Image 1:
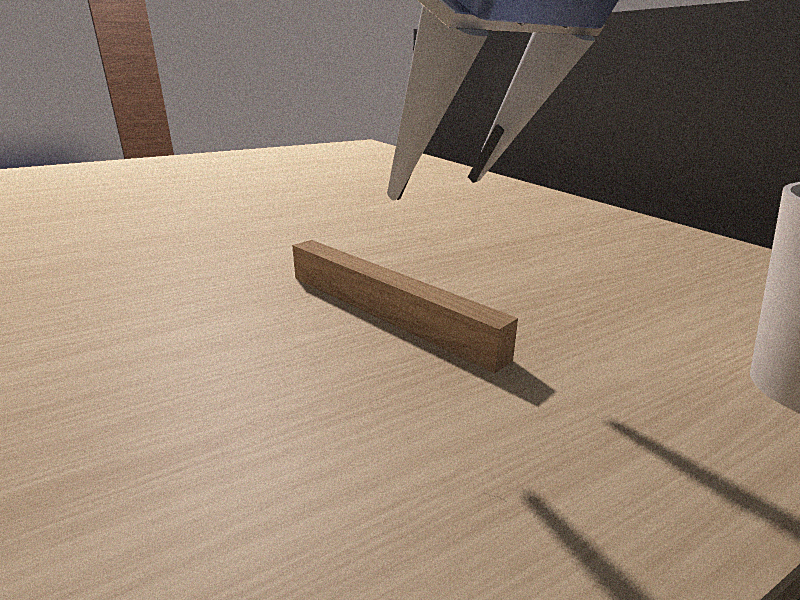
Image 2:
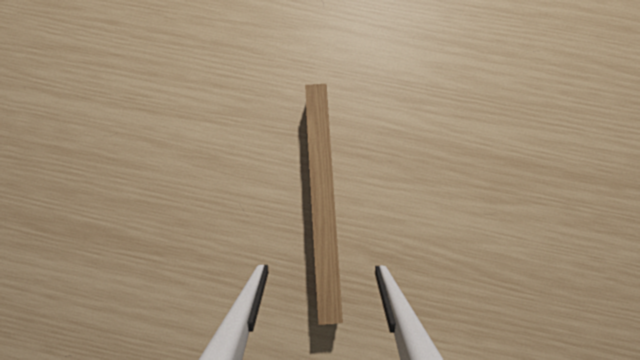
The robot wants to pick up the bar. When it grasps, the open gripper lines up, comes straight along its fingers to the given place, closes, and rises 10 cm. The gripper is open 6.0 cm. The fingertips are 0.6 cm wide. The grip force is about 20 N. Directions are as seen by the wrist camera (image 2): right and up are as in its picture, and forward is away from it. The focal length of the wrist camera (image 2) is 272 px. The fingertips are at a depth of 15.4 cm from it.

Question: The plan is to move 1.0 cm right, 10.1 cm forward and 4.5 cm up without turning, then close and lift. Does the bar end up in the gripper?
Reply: Yes.

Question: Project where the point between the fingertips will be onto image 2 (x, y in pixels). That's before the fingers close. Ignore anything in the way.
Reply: [331, 186]

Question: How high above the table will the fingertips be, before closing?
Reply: 0.6 cm

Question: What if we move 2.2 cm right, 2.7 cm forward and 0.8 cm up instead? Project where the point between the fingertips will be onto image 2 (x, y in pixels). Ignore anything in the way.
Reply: [354, 242]

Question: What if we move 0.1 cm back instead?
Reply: [321, 269]

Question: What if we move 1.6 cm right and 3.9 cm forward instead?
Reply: [344, 250]

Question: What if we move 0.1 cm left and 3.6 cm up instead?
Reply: [319, 205]

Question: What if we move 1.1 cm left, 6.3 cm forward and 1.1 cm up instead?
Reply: [307, 228]

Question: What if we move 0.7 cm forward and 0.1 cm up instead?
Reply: [321, 263]

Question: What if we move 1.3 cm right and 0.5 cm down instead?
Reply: [345, 277]
